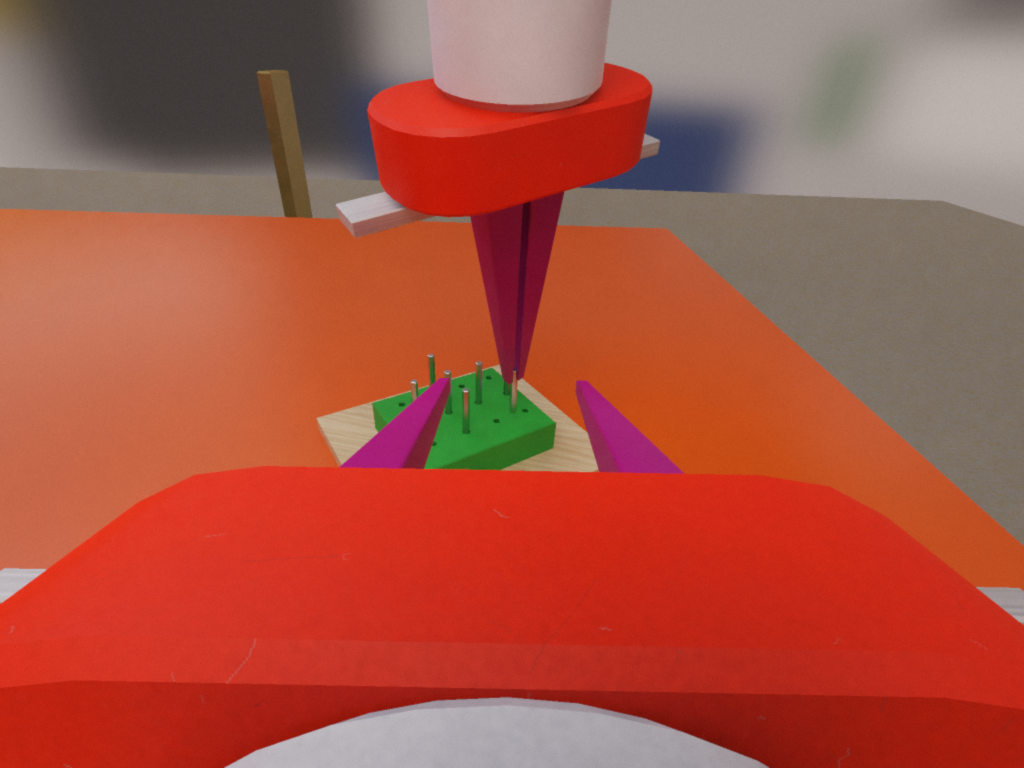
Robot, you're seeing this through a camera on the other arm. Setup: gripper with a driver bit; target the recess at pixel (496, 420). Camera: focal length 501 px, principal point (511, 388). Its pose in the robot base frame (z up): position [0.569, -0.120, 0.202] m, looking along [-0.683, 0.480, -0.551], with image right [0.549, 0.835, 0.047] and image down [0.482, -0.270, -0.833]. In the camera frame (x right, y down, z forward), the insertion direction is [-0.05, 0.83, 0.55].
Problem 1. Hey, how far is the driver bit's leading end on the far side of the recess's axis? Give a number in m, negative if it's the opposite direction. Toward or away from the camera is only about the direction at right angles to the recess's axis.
-0.002
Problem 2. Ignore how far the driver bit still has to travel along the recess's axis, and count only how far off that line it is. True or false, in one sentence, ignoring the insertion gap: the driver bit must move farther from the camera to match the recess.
True, it must move farther from the camera.
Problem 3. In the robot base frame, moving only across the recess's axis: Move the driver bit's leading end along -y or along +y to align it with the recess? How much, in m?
0.006 m -y
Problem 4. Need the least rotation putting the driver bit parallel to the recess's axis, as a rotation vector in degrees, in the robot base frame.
[-8, -9, 0]
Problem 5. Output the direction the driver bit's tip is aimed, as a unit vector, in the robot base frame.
[-0.15, 0.15, -0.98]
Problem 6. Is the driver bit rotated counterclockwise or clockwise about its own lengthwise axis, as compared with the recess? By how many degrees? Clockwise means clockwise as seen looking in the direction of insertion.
Can't tell exactly from this view: somewhere between 17 deg clockwise and 39 deg counterclockwise. A closer look or another angle would help.
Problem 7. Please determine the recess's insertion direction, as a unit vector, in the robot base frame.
[0.00, 0.00, -1.00]
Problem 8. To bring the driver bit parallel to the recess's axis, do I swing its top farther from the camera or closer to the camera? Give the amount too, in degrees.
12 deg farther
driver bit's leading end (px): (513, 411)
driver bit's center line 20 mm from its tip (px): (513, 386)
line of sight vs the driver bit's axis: 42 deg
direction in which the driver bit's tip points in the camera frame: [-0.01, 0.70, 0.71]
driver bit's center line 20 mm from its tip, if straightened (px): (514, 381)
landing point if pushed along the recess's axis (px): (512, 423)
